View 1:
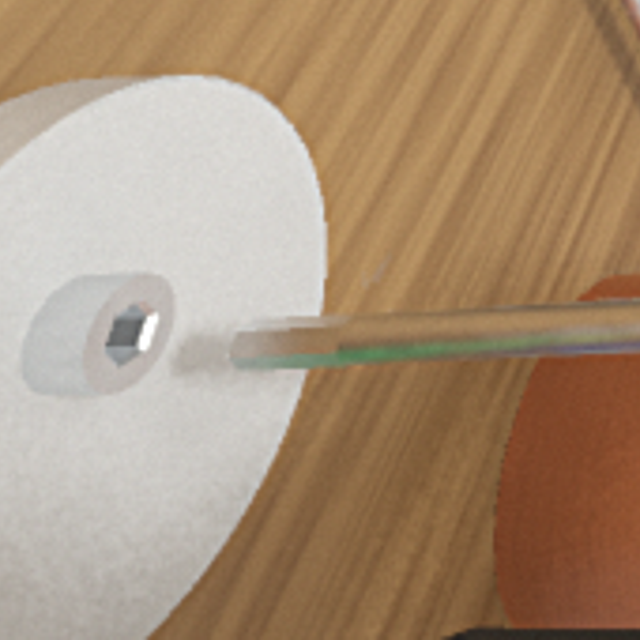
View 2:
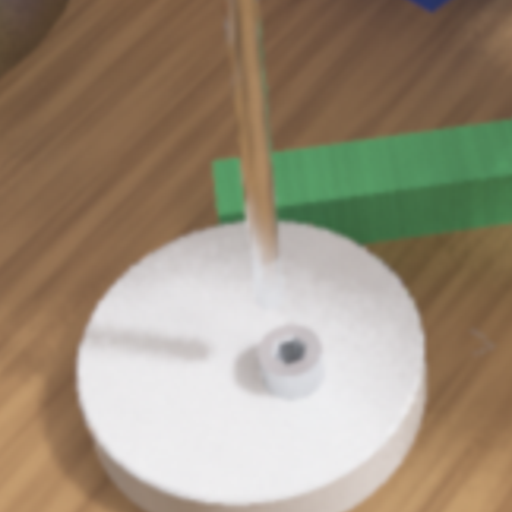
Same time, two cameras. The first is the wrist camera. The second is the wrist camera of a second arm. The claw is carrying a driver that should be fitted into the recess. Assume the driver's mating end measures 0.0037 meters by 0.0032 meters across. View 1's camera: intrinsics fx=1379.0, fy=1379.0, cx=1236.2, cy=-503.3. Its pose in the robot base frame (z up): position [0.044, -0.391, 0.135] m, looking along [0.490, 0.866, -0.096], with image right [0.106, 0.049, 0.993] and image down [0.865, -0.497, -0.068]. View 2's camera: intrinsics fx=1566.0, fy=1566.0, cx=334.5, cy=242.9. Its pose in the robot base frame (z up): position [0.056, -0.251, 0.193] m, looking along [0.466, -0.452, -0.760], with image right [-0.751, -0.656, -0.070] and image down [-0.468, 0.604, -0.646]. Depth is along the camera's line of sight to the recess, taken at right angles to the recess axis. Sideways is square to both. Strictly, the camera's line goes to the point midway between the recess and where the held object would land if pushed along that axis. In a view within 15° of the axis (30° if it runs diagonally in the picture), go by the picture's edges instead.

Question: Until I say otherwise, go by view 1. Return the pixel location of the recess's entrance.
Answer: [131, 332]
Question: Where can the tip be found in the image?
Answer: [244, 345]
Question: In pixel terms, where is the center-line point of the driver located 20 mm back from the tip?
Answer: [467, 333]
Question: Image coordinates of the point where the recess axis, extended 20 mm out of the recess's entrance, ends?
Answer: [358, 330]
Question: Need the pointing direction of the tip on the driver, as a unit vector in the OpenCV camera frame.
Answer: [-0.98, 0.12, 0.12]
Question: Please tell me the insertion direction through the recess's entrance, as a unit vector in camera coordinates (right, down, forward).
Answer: [-0.99, 0.07, 0.10]
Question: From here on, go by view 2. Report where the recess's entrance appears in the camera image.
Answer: [289, 350]
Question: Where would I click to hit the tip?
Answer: [269, 300]
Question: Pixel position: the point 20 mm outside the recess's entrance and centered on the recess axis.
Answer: [274, 251]
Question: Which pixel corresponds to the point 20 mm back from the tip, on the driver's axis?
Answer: [260, 200]
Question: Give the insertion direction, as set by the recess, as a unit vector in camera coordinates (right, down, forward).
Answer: [0.07, 0.65, 0.76]
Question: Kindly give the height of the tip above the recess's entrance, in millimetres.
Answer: 9 mm
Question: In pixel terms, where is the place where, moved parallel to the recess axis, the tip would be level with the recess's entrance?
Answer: [276, 342]
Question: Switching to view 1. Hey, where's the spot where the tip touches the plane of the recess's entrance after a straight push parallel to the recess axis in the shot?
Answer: [145, 346]
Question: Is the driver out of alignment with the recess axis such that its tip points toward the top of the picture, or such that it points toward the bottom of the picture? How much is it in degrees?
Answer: Down, 2°
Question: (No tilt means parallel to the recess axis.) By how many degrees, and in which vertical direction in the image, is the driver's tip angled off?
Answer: 2° down
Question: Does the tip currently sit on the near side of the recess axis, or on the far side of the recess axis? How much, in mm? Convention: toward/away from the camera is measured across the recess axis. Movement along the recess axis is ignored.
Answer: Far side, 2 mm
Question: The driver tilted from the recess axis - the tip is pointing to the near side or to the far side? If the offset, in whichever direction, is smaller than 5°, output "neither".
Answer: neither
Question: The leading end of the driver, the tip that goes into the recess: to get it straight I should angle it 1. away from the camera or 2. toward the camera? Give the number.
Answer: 2
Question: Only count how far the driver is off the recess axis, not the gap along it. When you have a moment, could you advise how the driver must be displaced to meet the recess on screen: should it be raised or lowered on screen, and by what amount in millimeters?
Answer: Raised, 1 mm
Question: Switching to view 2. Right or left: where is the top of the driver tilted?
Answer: right
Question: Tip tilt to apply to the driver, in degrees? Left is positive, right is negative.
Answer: -2°
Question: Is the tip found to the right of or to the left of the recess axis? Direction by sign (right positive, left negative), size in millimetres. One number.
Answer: -2
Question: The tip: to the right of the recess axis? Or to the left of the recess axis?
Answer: Left
